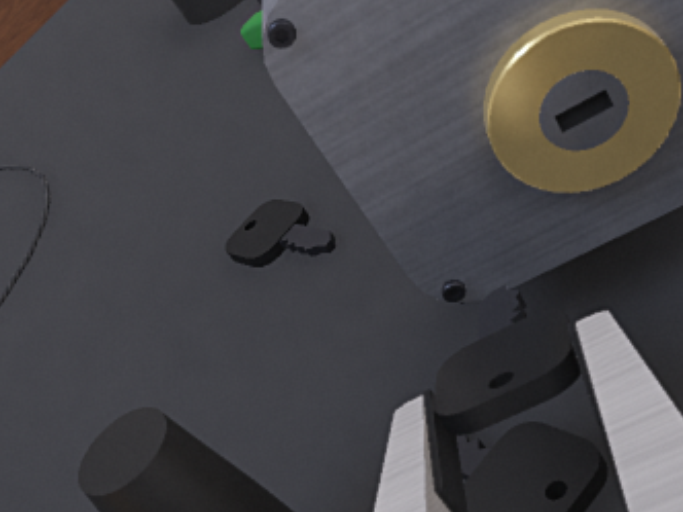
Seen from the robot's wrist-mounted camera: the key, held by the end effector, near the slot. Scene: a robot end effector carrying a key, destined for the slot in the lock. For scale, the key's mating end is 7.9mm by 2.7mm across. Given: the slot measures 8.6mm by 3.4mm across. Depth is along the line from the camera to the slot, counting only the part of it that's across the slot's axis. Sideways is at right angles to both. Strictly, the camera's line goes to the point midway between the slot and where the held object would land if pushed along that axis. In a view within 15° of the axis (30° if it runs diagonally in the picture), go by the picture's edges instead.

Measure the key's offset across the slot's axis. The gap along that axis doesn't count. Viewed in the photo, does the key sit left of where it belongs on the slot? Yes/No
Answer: Yes
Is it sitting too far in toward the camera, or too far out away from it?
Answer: Too far out away from it
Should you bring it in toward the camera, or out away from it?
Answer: In toward the camera
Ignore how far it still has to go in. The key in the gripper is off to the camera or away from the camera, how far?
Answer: Away from the camera, 25.4 mm.
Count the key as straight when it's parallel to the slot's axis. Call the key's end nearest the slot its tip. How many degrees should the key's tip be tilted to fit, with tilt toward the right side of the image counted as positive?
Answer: -4°
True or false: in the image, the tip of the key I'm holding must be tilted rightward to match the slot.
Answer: False
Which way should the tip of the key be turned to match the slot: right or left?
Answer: Left
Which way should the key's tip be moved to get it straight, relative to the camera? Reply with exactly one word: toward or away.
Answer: toward
